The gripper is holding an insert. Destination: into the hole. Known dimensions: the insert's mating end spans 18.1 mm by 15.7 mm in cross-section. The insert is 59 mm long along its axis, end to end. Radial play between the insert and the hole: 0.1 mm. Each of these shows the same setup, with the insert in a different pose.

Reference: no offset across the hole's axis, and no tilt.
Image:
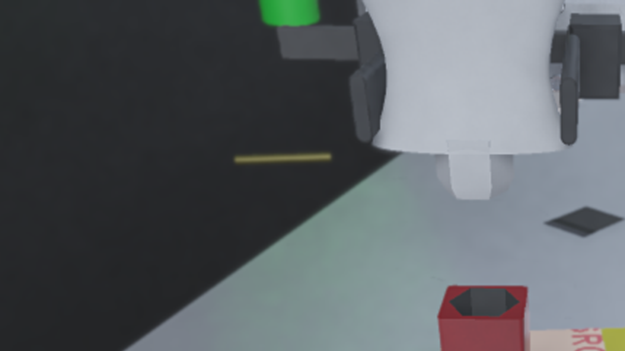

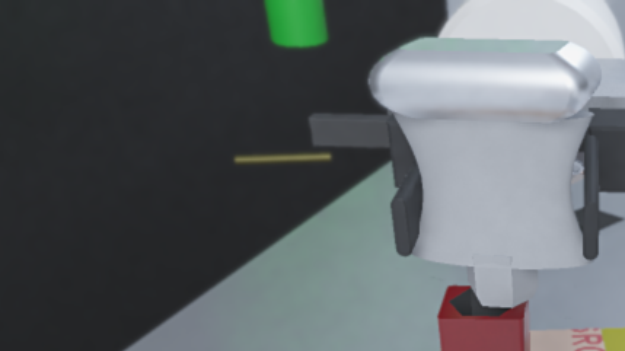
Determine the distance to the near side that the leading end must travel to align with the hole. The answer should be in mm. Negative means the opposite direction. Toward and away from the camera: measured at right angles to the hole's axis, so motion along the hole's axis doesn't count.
-4.1
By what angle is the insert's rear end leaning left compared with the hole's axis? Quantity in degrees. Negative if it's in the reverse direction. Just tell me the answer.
+1
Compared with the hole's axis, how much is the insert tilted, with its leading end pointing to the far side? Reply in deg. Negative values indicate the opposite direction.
-2
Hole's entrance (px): [484, 301]
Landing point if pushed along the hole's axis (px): [504, 308]

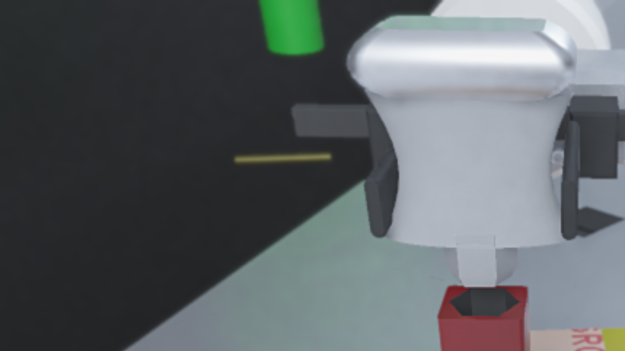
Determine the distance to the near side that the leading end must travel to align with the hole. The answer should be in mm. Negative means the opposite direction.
0.0
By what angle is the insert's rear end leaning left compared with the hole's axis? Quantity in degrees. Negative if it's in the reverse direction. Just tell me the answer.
0
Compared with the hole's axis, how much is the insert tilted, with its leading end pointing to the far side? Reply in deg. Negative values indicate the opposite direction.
0
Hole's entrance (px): [484, 301]
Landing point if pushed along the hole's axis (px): [484, 301]

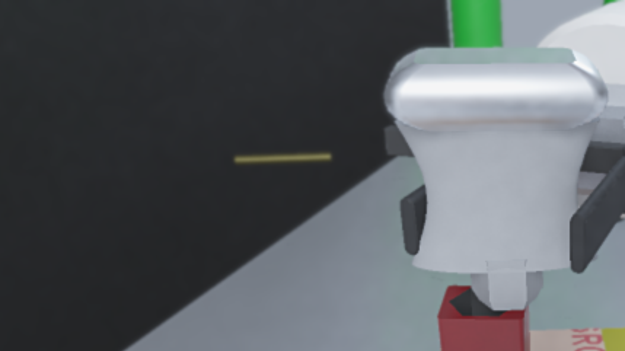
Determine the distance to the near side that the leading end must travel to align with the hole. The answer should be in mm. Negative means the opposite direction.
-0.9
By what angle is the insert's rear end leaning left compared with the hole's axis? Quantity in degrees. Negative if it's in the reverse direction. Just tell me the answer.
0
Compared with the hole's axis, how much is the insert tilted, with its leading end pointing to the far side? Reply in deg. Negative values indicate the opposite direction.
0
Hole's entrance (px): [484, 301]
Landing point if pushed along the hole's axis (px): [508, 302]
